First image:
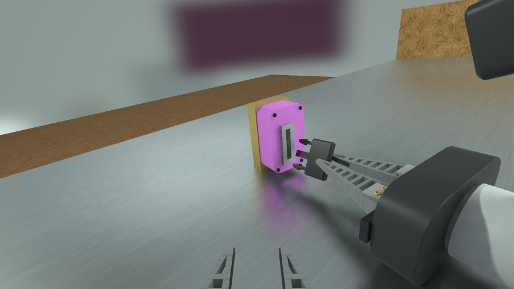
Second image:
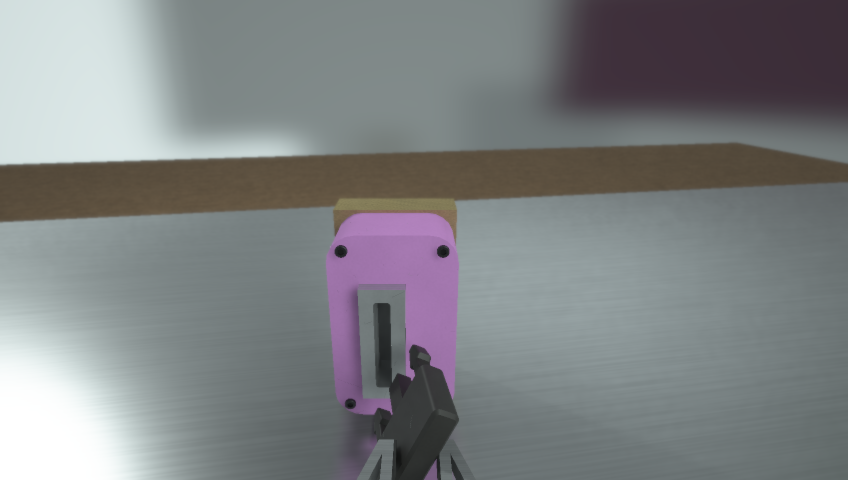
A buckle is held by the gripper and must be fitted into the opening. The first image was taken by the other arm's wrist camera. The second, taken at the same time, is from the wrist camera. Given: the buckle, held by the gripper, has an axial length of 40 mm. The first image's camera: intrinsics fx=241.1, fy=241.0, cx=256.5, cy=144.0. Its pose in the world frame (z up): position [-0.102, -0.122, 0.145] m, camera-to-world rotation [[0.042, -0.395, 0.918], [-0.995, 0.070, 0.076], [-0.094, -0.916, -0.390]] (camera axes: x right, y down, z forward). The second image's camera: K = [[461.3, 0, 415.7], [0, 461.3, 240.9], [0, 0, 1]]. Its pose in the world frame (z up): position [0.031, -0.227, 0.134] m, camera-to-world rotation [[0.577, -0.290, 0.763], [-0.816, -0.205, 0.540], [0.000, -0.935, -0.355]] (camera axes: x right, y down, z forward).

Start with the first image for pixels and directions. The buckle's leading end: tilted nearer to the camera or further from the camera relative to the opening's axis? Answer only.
Nearer
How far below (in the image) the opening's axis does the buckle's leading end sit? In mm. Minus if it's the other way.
4.8
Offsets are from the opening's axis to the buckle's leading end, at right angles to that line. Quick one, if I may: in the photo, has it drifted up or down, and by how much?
Down, 4.8 mm
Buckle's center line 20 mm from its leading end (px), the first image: (312, 157)
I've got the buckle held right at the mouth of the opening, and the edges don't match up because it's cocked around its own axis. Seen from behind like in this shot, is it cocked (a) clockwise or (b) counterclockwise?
a
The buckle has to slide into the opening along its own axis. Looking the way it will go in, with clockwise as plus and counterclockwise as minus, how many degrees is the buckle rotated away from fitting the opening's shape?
+27°
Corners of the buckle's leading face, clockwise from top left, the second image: (412, 343), (426, 348), (386, 419), (373, 414)
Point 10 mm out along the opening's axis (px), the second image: (380, 363)
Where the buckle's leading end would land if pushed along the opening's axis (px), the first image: (293, 151)
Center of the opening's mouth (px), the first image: (288, 144)
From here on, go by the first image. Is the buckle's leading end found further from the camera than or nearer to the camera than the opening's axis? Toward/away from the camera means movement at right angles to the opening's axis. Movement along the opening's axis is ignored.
Further
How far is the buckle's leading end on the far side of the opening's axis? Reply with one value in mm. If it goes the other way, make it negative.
10.8
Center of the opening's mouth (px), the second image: (382, 346)
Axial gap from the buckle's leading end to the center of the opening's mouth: 6.6 mm
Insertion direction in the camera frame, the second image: [0.00, -0.36, 0.93]
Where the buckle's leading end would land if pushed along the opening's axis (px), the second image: (400, 370)
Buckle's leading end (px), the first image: (297, 153)
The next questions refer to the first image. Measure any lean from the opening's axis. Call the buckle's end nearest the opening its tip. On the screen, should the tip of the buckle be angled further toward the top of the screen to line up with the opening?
Yes
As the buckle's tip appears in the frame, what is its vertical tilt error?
Tip tilted down
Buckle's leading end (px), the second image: (399, 382)
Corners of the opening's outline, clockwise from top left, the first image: (285, 129), (290, 128), (291, 157), (287, 159)
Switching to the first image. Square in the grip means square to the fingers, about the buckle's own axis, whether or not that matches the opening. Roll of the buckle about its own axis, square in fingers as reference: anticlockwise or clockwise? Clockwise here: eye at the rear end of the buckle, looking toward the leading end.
Clockwise
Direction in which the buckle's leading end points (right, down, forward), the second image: [-0.14, -0.30, 0.94]
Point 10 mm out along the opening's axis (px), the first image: (294, 146)
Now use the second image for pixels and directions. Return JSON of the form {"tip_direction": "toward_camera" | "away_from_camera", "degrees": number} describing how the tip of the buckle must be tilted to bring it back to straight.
{"tip_direction": "toward_camera", "degrees": 4}
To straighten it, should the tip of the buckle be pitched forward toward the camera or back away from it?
The tip should be pitched forward toward the camera.
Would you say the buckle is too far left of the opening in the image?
No
